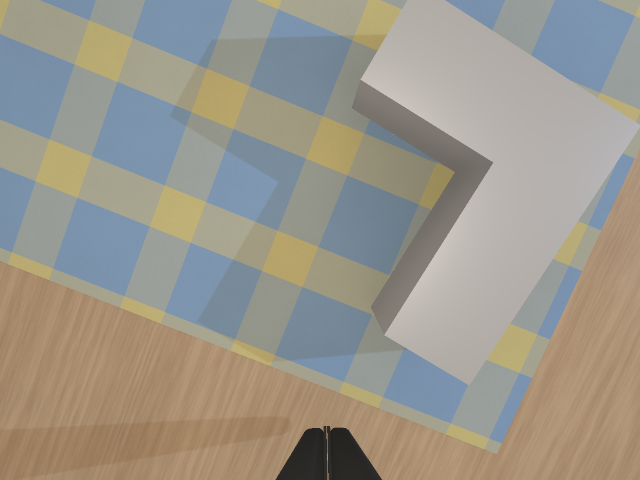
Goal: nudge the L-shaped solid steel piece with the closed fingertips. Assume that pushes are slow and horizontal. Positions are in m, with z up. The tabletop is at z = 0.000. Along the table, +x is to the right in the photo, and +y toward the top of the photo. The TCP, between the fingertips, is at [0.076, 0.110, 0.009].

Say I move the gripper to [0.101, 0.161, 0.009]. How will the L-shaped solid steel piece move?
It slides along with almost no turn.

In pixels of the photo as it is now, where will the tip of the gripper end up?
[411, 276]

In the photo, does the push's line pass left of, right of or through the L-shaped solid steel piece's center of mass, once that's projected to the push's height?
Through it

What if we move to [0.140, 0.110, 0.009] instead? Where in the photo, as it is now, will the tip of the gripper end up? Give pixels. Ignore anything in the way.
[534, 435]

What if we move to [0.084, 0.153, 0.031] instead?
[363, 325]
